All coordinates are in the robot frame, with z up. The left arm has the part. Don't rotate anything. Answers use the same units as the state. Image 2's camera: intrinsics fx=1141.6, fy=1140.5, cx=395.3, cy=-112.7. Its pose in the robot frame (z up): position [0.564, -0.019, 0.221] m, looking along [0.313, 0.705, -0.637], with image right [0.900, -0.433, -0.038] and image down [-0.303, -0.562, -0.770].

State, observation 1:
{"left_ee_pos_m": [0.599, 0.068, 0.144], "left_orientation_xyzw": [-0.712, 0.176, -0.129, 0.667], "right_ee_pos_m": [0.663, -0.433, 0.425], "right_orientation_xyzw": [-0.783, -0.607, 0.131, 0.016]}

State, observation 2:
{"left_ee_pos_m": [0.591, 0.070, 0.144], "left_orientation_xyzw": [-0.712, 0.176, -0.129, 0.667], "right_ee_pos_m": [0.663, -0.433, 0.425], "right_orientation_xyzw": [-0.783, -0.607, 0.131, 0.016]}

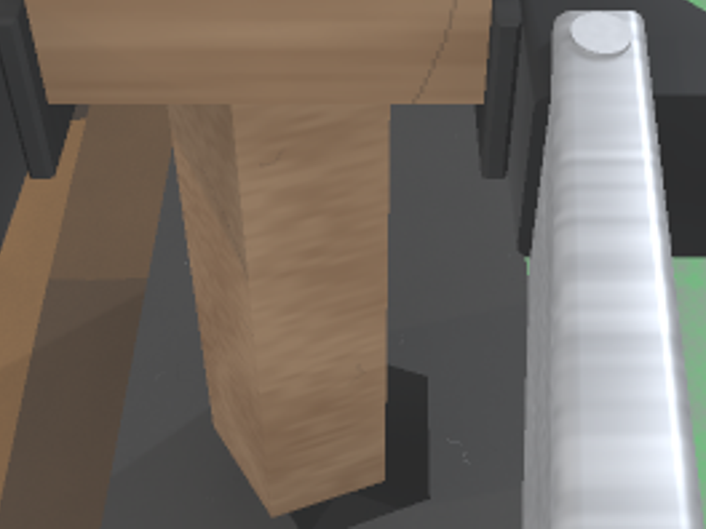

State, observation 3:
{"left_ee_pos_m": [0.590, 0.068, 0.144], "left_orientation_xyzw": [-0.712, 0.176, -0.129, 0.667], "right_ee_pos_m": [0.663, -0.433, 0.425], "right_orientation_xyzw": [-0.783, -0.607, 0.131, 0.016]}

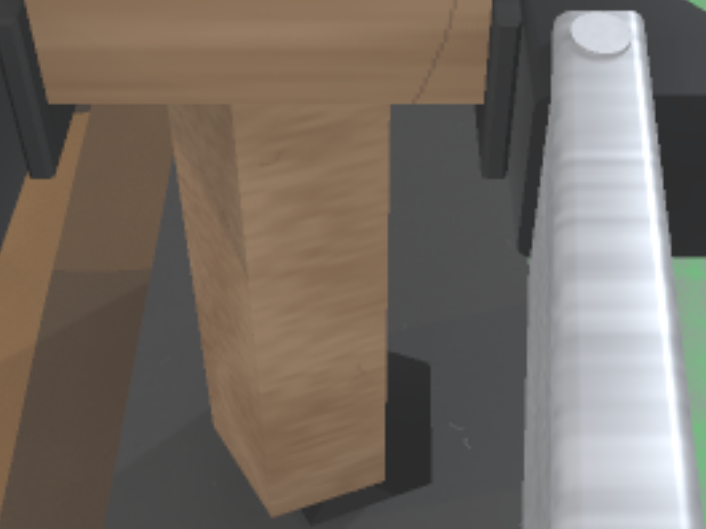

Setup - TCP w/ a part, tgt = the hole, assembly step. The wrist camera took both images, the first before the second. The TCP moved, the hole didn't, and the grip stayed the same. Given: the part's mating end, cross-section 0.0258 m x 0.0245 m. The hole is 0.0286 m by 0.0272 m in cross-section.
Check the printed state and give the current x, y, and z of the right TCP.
[0.663, -0.433, 0.425]

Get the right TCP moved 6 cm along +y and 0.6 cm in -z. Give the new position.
[0.663, -0.373, 0.419]
